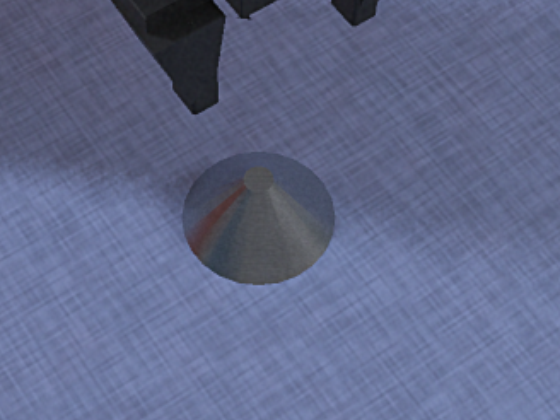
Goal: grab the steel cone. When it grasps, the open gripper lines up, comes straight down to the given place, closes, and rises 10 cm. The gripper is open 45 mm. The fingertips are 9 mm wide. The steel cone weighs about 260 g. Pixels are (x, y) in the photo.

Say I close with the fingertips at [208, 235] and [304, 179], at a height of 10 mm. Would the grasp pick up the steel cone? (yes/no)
no
